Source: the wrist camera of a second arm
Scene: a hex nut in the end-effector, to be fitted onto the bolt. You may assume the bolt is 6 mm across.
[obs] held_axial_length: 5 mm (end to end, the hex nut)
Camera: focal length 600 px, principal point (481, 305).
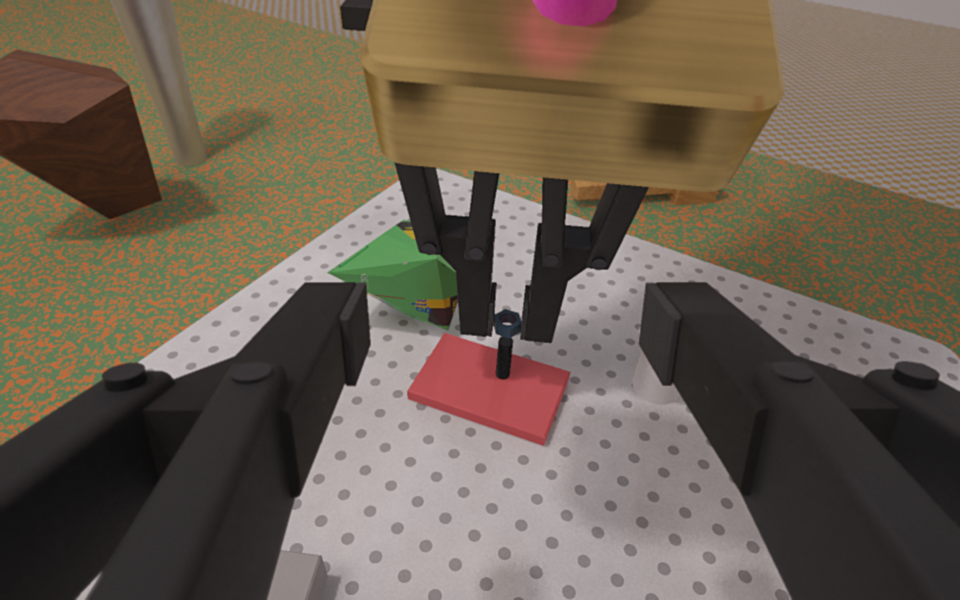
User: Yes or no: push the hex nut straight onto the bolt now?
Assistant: Yes. It's lined up and straight, so guide it straight on.
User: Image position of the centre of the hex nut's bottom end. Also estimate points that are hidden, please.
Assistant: (506, 328)
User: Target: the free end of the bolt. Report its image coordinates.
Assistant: (505, 340)
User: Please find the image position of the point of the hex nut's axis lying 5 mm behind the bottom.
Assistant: (507, 319)
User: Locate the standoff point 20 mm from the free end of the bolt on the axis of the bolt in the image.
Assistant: (509, 301)
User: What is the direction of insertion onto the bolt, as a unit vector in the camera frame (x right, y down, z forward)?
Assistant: [-0.04, 0.74, 0.67]
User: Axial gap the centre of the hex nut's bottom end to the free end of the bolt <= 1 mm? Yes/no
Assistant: no
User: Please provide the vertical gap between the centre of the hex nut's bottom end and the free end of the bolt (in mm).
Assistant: 6.2 mm
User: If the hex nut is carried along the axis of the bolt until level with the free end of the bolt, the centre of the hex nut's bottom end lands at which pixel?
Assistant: (505, 340)
